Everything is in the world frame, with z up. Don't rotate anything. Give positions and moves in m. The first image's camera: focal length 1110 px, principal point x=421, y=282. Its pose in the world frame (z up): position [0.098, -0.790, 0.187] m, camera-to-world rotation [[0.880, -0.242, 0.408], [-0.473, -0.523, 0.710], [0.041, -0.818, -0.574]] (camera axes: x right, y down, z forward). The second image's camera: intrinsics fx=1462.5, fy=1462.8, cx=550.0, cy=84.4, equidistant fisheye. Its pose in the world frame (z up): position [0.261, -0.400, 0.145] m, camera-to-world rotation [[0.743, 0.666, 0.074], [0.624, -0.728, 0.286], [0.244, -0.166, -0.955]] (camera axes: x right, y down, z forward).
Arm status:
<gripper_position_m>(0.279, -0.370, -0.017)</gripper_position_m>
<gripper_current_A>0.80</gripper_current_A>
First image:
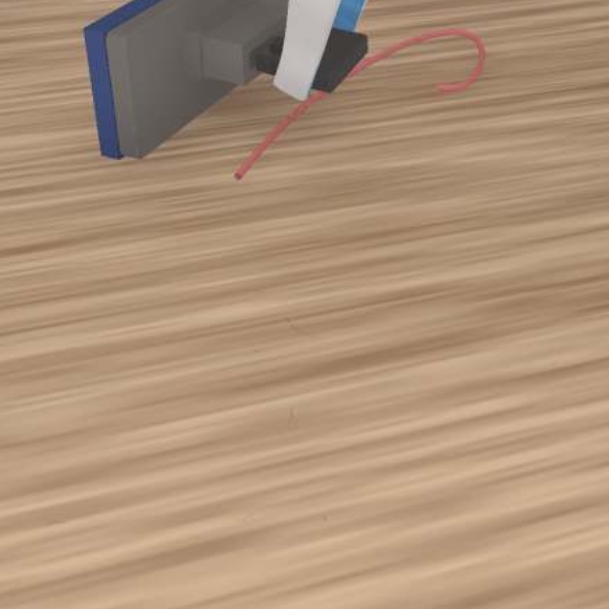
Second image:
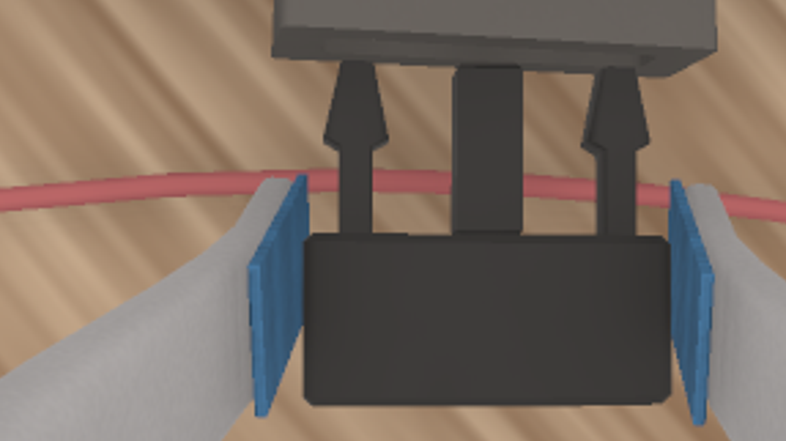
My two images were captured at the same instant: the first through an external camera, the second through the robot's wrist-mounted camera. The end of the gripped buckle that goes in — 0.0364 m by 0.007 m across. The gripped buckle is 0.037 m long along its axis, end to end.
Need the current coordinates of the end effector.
(0.279, -0.370, -0.017)
